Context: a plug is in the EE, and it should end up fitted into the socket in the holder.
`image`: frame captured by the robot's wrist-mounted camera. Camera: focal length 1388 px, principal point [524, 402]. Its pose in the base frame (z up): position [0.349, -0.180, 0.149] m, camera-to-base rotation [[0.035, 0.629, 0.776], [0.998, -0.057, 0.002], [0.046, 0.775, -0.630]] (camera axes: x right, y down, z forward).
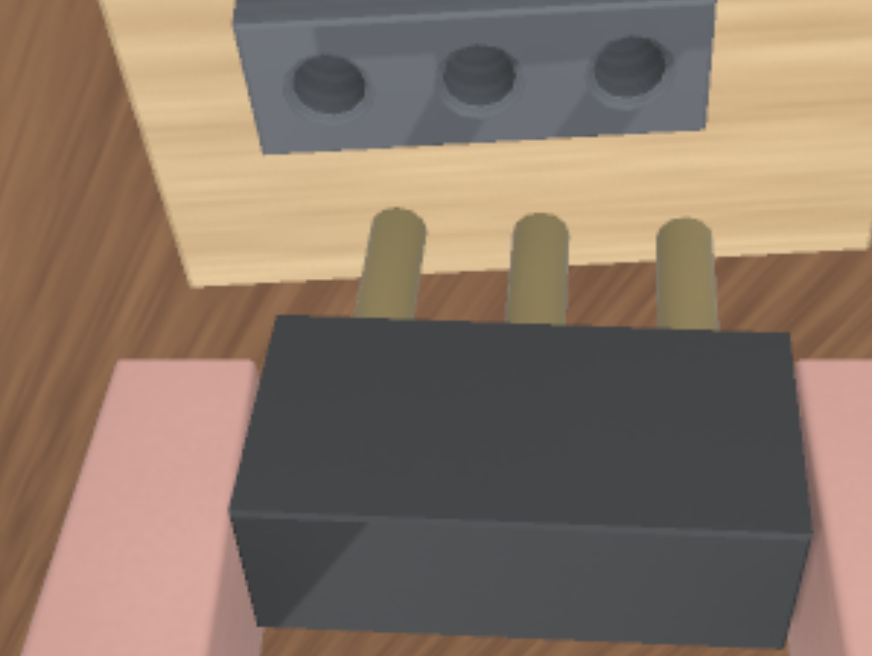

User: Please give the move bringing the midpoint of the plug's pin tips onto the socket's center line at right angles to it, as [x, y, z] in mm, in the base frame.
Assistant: [-12.2, -4.3, 0.0]
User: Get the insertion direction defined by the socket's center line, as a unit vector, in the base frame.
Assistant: [0.00, 0.00, -1.00]
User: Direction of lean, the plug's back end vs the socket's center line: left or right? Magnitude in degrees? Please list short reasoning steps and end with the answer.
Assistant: Leading end at [541, 234]
30 mm back along its center line: [523, 514]
If it were straight, that would be at [563, 531]
The difference has a component of 39.7 px left
At about 14.31 px/mm, that's 39.7 / 14.31 = 2.8 mm
Its back end leans asin(2.8 / 30) = 5° that way, so its leading end points right
=> 5 deg left
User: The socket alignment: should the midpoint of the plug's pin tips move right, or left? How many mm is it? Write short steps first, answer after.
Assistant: Leading end at [541, 234], socket at [479, 82]
Gap along the axis ≈ 5.0 mm
Pushed straight in, it lands at [538, 194]
Its miss has a component of 51.5 px right
Scale that way ≈ 12.06 px/mm
Offset = 51.5 / 12.06 = 4.3 mm
=> 4.3 mm left
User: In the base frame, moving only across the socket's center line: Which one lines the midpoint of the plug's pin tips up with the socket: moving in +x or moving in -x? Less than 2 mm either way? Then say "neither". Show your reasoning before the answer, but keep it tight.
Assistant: Move right ≈ -4.3 mm, along [0.00, 1.00, 0.00]
Move away from the camera ≈ -12.2 mm, along [1.00, 0.00, 0.00]
x: -4.3 × 0.0 + -12.2 × 1.0 = -12.2 mm
=> -x
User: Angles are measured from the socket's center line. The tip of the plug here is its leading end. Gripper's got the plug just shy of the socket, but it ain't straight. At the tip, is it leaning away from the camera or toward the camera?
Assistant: Away
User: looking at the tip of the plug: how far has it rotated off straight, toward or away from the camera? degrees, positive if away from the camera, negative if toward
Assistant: +4°
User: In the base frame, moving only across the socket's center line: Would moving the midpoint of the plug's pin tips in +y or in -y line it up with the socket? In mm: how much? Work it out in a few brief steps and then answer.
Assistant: Move right ≈ -4.3 mm, along [0.00, 1.00, 0.00]
Move away from the camera ≈ -12.2 mm, along [1.00, 0.00, 0.00]
y: -4.3 × 1.0 + -12.2 × 0.0 = -4.3 mm
=> 4.3 mm -y
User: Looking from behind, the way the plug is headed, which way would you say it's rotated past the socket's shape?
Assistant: Clockwise.
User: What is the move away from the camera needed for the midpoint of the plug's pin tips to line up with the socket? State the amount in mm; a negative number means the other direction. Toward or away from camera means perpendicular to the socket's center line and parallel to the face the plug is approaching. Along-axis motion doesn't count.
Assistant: -12.2
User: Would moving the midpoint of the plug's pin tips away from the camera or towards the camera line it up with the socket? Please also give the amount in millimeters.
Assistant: 12.2 mm towards
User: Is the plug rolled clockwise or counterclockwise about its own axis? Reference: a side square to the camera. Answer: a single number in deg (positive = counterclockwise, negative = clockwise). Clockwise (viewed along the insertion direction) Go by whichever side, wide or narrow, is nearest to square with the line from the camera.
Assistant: 2
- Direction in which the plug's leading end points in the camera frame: [0.05, -0.73, 0.68]
